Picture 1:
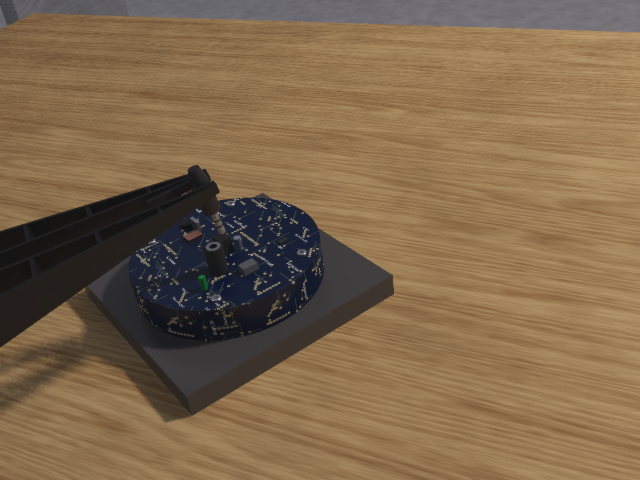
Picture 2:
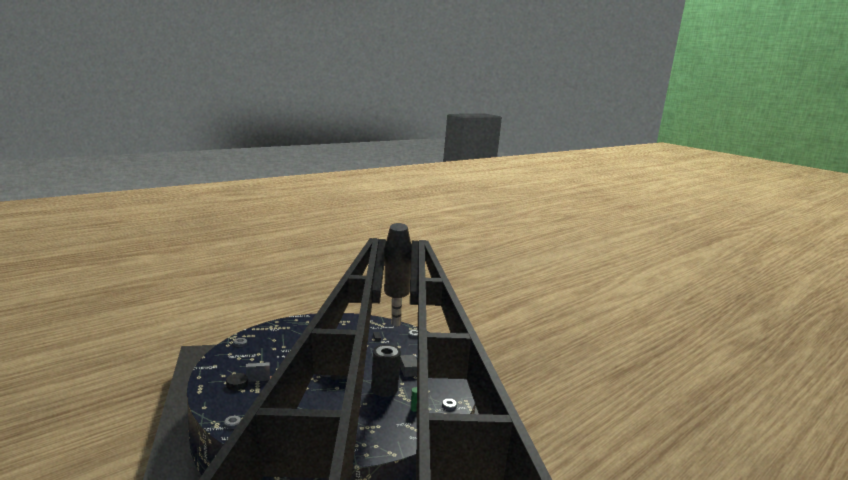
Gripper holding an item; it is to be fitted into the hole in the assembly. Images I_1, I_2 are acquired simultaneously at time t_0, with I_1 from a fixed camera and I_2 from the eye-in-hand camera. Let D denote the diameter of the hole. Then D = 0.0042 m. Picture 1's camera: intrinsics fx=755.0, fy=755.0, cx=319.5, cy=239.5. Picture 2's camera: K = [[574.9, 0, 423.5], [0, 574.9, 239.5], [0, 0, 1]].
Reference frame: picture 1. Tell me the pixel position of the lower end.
(222, 232)
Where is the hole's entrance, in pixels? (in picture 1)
(213, 246)
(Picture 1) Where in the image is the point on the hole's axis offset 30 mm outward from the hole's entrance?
(200, 195)
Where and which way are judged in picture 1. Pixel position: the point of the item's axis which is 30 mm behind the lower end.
(200, 183)
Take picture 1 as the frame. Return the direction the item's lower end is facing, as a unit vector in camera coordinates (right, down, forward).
[0.28, 0.77, 0.57]
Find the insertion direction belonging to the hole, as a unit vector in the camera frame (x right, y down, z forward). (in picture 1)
[0.12, 0.82, 0.56]
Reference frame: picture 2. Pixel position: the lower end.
(396, 324)
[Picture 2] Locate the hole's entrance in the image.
(387, 351)
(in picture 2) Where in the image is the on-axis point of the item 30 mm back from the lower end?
(398, 249)
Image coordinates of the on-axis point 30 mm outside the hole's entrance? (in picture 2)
(392, 270)
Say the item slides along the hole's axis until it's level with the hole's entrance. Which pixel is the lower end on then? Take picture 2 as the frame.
(394, 343)
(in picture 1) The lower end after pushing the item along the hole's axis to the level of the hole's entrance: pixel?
(225, 245)
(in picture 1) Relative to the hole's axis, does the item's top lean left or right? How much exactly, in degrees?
left, 10°
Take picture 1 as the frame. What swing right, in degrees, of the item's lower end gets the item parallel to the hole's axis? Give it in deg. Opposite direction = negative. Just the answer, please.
-10
